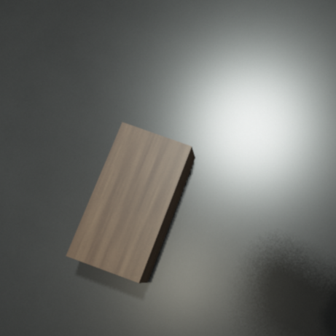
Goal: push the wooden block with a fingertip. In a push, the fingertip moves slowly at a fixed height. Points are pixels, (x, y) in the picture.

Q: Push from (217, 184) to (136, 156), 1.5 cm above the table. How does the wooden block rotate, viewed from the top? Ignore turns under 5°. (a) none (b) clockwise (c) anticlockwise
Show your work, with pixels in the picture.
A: In the picture, it goes mostly left.
The center of mass is at (134, 203).
The push's line passes above the center of mass.
Pushing left, above the center of mass, turns it counterclockwise.
Answer: c
